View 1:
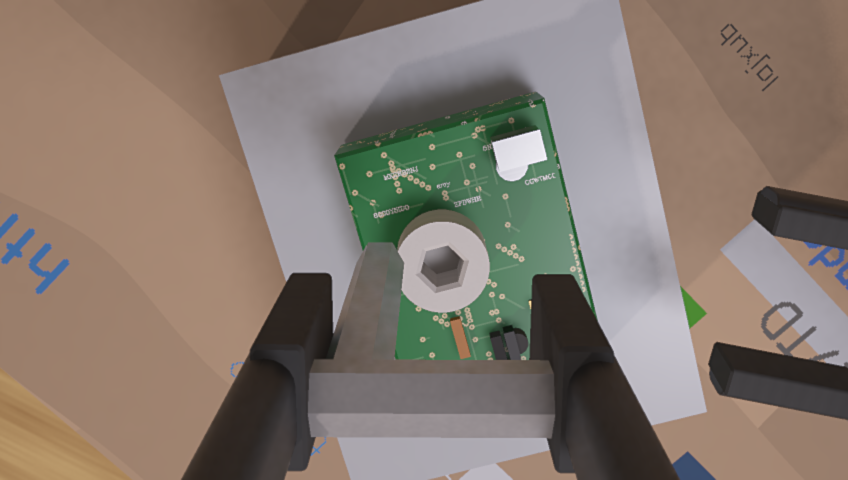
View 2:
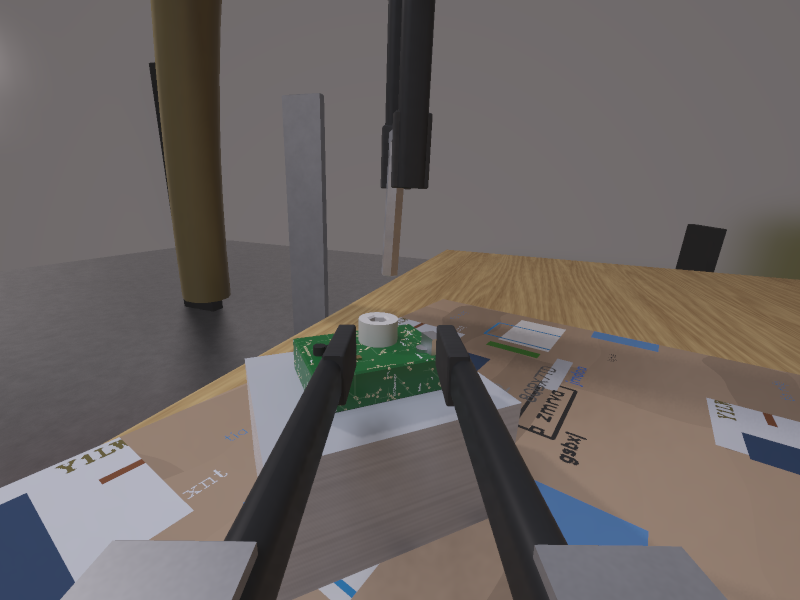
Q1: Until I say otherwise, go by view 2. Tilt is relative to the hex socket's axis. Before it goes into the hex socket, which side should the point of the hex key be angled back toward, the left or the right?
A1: It should be angled back toward the right.
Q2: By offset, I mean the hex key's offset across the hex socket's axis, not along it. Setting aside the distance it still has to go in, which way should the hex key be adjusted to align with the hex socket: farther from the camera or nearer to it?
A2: Nearer
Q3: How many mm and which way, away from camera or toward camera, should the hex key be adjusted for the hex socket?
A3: 12.9 mm toward the camera.
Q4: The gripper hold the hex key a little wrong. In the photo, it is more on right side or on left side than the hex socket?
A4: Right side
